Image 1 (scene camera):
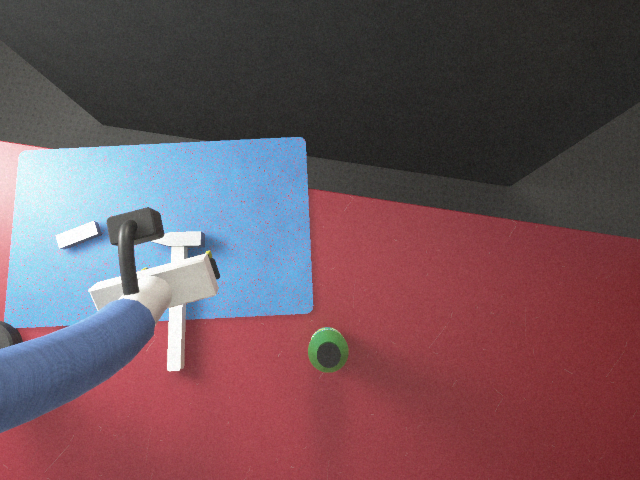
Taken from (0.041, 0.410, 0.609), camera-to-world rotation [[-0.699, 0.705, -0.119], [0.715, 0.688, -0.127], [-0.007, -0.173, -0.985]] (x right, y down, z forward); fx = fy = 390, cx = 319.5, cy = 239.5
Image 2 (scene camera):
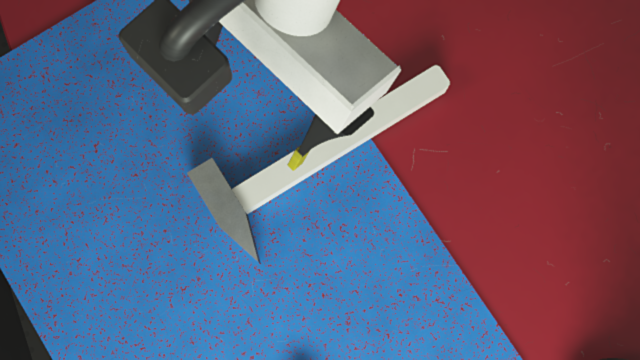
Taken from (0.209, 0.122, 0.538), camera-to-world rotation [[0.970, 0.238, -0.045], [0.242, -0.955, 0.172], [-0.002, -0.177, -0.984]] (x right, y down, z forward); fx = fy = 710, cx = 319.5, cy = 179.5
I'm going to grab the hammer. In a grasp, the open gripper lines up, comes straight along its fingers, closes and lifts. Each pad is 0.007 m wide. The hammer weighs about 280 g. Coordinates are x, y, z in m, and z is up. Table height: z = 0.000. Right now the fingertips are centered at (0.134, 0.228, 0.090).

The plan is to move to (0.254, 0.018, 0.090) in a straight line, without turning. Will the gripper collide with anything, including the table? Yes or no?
No
